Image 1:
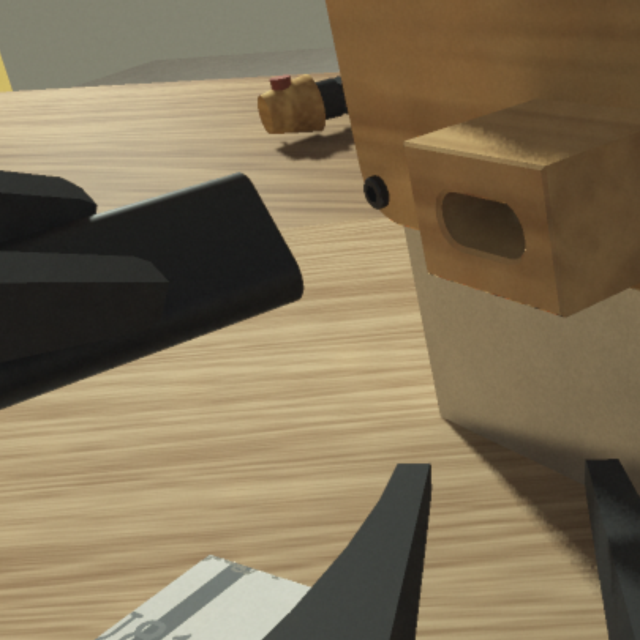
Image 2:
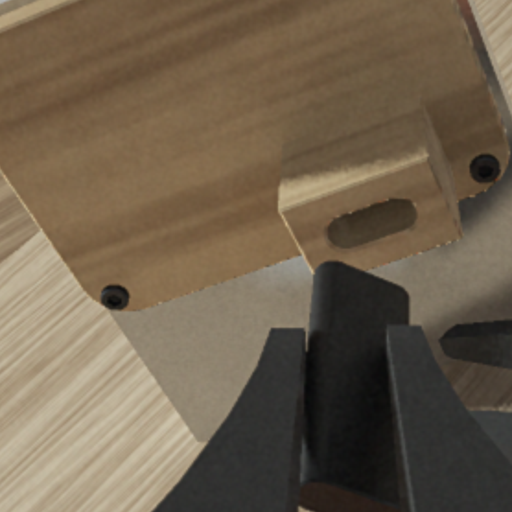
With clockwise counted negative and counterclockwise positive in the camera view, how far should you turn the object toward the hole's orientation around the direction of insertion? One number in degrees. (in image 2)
+48°
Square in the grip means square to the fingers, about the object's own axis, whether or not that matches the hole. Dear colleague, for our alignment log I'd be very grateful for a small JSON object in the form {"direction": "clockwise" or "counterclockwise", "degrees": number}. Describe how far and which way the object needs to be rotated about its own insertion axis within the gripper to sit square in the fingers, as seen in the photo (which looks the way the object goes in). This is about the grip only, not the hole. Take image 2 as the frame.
{"direction": "counterclockwise", "degrees": 27}
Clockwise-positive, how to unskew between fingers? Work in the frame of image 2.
-27°
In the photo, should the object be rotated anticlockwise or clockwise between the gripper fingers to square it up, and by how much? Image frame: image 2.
It should be rotated 27° anticlockwise between the fingers.
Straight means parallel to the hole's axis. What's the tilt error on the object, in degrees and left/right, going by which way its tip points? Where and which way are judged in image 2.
3° right
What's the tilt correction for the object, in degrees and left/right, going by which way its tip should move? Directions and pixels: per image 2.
3° left
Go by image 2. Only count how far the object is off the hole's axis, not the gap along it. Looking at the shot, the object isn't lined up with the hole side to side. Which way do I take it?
Right
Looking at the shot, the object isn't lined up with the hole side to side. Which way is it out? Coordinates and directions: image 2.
Left
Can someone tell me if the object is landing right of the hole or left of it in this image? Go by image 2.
It's landing left of it.
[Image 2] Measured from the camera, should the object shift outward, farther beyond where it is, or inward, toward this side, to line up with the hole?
Outward
